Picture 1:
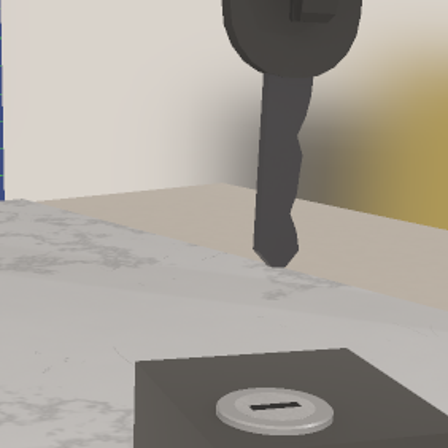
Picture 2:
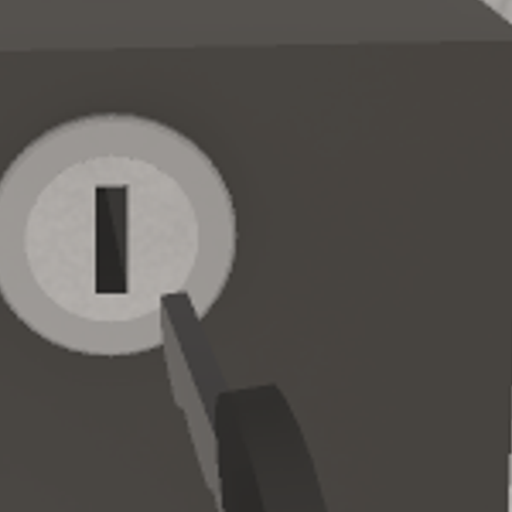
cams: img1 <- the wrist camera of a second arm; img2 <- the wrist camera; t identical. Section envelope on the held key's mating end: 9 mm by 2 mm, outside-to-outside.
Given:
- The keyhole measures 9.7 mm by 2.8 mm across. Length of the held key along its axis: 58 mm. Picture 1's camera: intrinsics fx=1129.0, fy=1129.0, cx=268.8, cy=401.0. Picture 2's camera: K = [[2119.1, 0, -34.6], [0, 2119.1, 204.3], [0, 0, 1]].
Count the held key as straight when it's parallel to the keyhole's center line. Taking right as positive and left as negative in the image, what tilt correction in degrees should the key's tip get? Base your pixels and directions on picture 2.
2°

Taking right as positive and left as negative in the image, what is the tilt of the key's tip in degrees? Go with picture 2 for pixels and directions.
-2°

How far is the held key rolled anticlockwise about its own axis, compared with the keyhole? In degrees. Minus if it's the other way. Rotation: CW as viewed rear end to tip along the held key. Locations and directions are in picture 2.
8

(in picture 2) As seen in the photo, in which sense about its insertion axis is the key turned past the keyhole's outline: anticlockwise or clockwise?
anticlockwise

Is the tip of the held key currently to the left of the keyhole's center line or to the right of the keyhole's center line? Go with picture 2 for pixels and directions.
Right

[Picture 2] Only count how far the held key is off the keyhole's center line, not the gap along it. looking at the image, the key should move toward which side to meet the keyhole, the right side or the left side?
the left side

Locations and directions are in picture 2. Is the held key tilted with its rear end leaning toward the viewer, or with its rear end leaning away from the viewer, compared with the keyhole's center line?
Away

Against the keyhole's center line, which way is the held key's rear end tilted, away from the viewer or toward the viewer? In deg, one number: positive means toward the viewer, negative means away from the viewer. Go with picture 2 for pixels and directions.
-2
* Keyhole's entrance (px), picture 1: [275, 406]
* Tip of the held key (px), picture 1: [276, 266]
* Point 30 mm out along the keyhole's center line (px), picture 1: [285, 245]
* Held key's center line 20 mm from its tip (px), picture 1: [283, 152]
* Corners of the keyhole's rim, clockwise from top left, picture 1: [247, 405], [296, 401], [302, 406], [253, 410]
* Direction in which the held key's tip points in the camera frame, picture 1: [-0.06, 0.96, 0.28]
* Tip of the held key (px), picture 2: [175, 335]
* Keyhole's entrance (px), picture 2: [111, 239]
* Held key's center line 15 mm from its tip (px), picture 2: [205, 413]
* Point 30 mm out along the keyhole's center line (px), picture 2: [136, 358]
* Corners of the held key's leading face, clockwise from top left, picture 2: [160, 320], [186, 316], [190, 349], [164, 354]
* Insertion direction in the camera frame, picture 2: [0.01, -0.27, 0.96]
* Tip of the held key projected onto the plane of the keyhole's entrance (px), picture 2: [149, 237]
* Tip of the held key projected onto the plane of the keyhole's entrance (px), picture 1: [267, 400]

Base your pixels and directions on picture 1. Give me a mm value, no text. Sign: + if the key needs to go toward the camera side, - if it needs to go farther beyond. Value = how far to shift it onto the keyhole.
2.9
